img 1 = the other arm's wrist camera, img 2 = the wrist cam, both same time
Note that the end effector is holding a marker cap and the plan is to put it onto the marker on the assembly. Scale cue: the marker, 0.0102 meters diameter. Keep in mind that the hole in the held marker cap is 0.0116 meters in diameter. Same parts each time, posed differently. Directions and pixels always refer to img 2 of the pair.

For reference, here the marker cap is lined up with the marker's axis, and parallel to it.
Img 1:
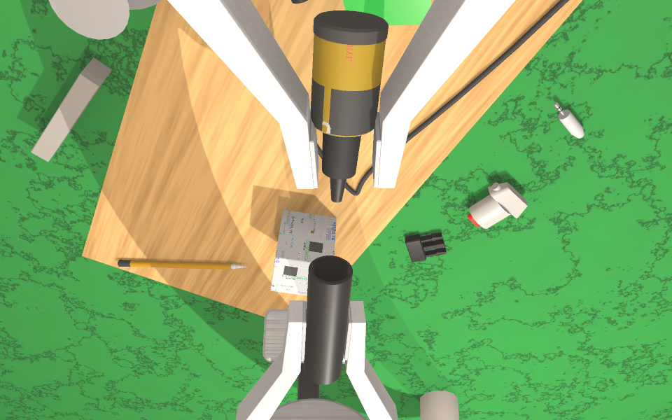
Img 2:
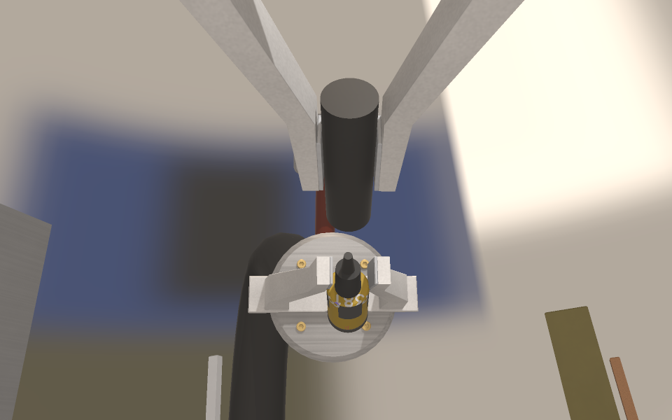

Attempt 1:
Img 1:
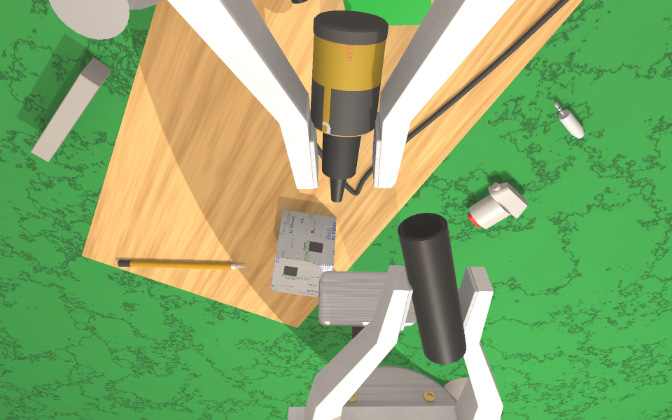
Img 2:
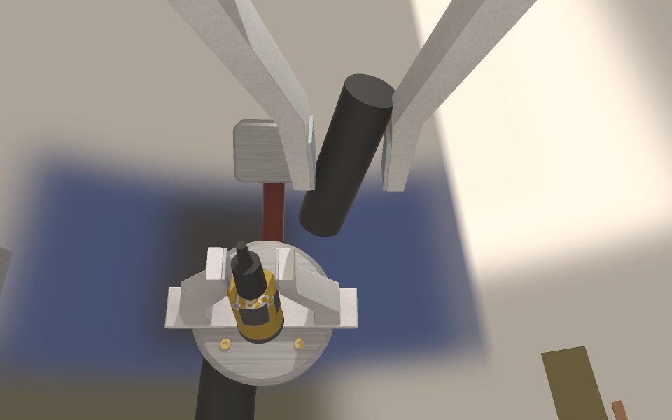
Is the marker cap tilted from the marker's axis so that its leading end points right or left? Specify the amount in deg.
18° left

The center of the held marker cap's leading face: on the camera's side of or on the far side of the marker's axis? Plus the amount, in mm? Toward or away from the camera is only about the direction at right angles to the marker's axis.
2 mm to the far side
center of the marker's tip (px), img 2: [240, 245]
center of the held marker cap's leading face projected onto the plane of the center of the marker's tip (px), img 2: [320, 226]

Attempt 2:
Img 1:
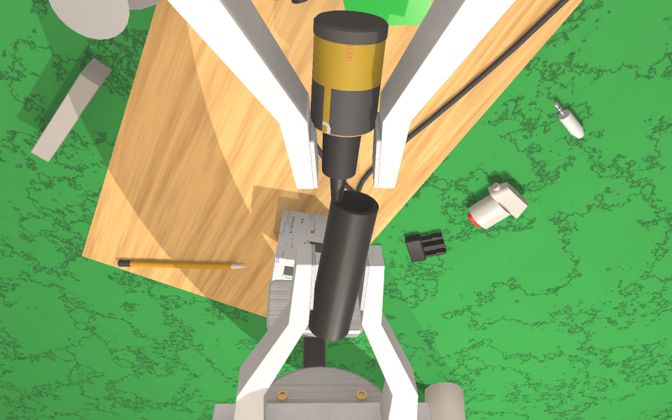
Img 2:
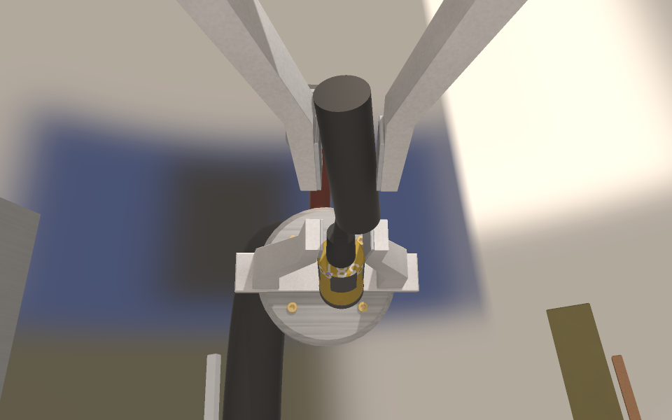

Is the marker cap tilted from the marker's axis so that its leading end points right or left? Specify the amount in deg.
6° right

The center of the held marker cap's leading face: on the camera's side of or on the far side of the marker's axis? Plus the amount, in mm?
1 mm to the camera's side
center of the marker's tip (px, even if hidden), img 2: [340, 216]
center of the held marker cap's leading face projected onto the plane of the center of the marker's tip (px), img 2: [358, 218]
